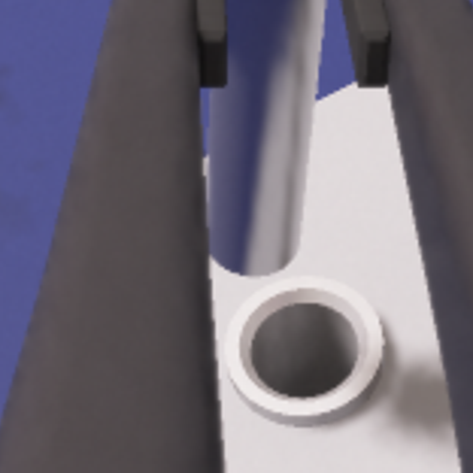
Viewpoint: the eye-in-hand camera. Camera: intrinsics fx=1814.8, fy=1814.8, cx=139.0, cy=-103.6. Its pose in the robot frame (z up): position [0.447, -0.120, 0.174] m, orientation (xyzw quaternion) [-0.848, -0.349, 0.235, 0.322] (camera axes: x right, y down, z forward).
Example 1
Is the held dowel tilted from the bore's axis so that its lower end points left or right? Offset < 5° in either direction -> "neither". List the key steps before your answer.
Lower end at (251, 243)
20 mm back along its center line: (262, 91)
If it were straight, that would be at (217, 91)
The difference has a component of 45.0 px right
At about 13.16 px/mm, that's 45.0 / 13.16 = 3.4 mm
Its tail end leans asin(3.4 / 20) = 10° that way, so its lower end points left
=> Left
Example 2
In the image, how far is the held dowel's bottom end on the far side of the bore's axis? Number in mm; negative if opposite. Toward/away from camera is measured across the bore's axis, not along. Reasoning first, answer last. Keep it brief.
Lower end at (251, 243), bore at (303, 343)
Gap along the axis ≈ 18.1 mm
Pushed straight in, it lands at (277, 359)
Its miss has a component of 10.3 px towards the camera
Scale that way ≈ 9.65 px/mm
Offset = 10.3 / 9.65 = 1.1 mm
=> -1.1
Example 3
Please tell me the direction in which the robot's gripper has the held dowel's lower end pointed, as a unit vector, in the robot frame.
[-0.12, -0.12, -0.98]
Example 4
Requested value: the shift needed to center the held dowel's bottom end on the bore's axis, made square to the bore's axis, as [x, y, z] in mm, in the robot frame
[0.5, 2.7, 0.0]
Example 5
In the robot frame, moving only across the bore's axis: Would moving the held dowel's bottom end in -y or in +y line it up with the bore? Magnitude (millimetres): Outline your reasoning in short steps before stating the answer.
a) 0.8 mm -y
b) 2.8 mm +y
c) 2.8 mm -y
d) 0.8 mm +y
Move right ≈ 2.6 mm, along [0.56, 0.83, 0.00]
Move away from the camera ≈ 1.1 mm, along [-0.83, 0.56, 0.00]
y: 2.6 × 0.83 + 1.1 × 0.56 = 2.8 mm
=> b
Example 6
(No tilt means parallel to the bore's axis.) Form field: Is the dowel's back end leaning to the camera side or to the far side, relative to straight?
The back end leans 2° to the camera side.
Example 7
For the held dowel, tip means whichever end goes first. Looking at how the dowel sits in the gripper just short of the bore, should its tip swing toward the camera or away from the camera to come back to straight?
Its tip should swing 2° toward the camera.
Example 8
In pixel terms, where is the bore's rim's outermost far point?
(293, 298)
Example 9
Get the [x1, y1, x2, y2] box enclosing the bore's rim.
[249, 297, 357, 392]
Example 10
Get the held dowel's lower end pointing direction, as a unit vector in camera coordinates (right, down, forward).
[0.00, 0.71, 0.70]
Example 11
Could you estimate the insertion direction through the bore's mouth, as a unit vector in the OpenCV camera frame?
[0.17, 0.71, 0.68]
